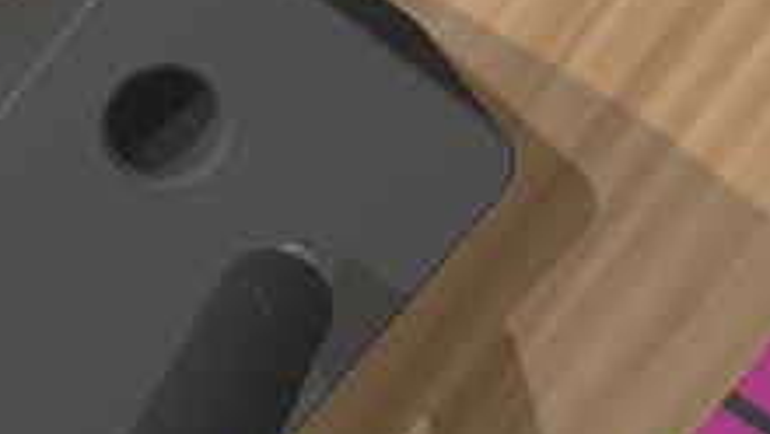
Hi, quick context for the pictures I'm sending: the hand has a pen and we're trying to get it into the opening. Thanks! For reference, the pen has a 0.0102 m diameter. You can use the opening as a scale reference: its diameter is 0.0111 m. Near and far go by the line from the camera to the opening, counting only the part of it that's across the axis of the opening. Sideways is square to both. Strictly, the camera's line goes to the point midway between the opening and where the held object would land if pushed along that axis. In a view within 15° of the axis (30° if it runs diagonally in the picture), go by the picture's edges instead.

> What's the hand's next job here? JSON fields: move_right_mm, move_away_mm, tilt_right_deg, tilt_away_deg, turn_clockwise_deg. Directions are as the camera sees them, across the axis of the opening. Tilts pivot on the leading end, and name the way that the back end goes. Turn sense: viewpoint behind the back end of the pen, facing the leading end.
{"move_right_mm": -7.7, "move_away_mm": -10.6, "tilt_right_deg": 19, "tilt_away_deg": 9, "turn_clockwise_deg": 0}
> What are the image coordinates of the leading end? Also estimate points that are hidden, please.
(304, 245)
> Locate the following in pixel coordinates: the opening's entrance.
(167, 127)
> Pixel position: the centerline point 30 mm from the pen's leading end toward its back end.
(232, 385)
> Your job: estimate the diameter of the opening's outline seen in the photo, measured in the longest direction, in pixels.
116 px
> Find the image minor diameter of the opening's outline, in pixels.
108 px
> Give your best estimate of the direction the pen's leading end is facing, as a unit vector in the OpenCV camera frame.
[0.33, -0.27, 0.90]
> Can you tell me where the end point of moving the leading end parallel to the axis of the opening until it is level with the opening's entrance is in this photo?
(280, 192)
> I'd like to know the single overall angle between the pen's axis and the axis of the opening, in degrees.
21°
